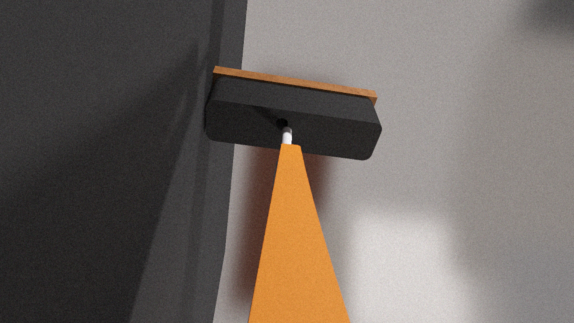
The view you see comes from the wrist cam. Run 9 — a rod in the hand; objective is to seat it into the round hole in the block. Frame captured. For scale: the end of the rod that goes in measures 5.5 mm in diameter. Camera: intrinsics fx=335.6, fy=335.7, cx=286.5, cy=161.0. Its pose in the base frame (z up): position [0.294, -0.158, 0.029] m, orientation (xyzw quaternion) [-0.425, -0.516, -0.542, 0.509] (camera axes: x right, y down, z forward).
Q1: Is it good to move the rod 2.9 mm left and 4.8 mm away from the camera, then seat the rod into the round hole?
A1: Not yet. That move goes the wrong way. Swing the rod's tail end 4° away from the camera, pivoting on its tip. Move the rod 2.9 mm left and 4.8 mm toward the camera. Then guide it straight in.

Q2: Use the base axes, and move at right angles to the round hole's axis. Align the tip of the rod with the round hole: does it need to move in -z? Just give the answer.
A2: yes

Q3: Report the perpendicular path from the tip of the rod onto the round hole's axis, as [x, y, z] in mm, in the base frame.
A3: [-3.1, -3.0, -3.6]

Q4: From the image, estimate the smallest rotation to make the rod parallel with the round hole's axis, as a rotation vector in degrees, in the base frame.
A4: [-2, -2, 4]

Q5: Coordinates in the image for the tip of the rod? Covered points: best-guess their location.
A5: [286, 131]

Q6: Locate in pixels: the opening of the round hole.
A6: [281, 123]

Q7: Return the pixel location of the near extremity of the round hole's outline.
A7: [281, 118]

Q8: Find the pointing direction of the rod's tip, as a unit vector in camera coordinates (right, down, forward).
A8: [0.03, -0.58, 0.81]

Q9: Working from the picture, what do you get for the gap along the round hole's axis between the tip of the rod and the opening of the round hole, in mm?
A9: 0.4

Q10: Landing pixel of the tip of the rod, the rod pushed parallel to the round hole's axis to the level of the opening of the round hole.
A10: [286, 130]

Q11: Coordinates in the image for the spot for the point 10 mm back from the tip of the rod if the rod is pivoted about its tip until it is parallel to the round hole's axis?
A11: [286, 141]
